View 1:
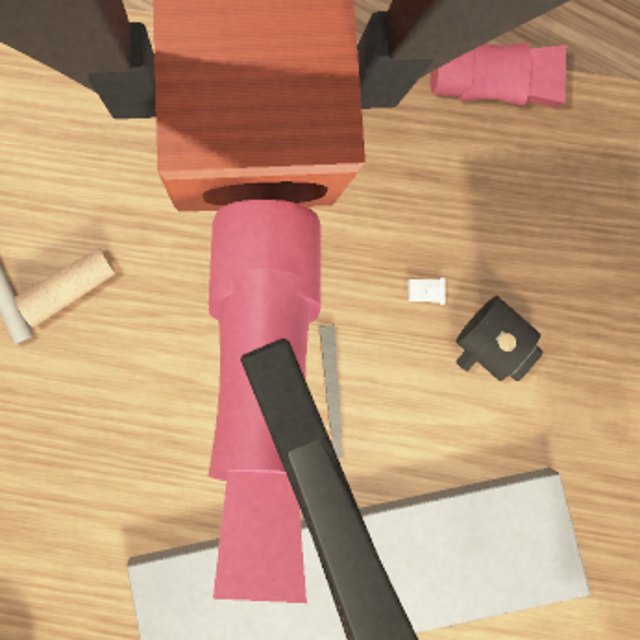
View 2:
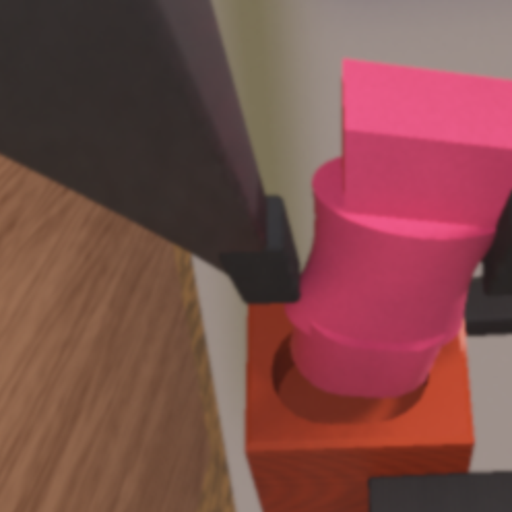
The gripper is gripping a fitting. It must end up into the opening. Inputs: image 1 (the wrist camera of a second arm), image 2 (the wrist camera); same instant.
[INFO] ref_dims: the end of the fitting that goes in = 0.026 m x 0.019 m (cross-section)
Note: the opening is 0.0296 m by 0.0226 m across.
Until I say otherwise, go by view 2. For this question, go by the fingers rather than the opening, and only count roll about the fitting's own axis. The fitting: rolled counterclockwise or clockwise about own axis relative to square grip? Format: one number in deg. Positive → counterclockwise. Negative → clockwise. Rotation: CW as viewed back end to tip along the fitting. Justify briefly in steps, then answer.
Across its tip, its midline runs from (293, 348) to (425, 359)
Square in the fingers, that would run from (293, 348) to (425, 359)
So it's rolled about 0°
Answer: 0
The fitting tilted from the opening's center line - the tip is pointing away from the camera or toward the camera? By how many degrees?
toward, 4 degrees
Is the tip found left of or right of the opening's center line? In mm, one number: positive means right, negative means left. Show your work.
Tip at (360, 354), opening at (350, 369)
Gap along the axis ≈ 5.5 mm
Pushed straight in, it lands at (360, 368)
Its miss has a component of 10.5 px right
Scale that way ≈ 5.37 px/mm
Offset = 10.5 / 5.37 = 2.0 mm
Answer: 2.0
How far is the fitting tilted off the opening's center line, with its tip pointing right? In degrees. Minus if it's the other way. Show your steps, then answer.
Tip at (360, 354)
50 mm back along its center line: (429, 159)
If it were straight, that would be at (354, 178)
The difference has a component of 76.4 px right
At about 7.19 px/mm, that's 76.4 / 7.19 = 10.6 mm
Its back end leans asin(10.6 / 50) = 12° that way, so its tip points left
Answer: -12
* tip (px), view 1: (265, 223)
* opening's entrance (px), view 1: (264, 195)
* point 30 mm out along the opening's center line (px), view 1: (273, 363)
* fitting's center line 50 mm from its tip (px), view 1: (259, 524)
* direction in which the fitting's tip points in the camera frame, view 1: [0.04, -0.92, 0.40]
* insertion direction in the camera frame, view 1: [-0.04, -0.98, 0.20]
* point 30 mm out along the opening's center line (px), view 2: (345, 281)
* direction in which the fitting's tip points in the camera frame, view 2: [-0.19, 0.52, 0.84]
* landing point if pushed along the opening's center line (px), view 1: (264, 193)
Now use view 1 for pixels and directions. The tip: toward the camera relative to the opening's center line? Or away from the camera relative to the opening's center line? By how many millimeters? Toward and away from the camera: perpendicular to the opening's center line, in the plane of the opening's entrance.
toward, 2.0 mm
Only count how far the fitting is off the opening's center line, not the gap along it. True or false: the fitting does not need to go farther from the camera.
False
